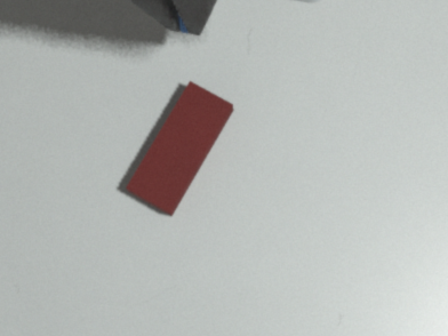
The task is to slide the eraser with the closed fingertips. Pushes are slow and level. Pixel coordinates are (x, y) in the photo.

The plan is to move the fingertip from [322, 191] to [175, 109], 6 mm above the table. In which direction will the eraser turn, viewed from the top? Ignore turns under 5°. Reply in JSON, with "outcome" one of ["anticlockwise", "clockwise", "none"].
{"outcome": "anticlockwise"}
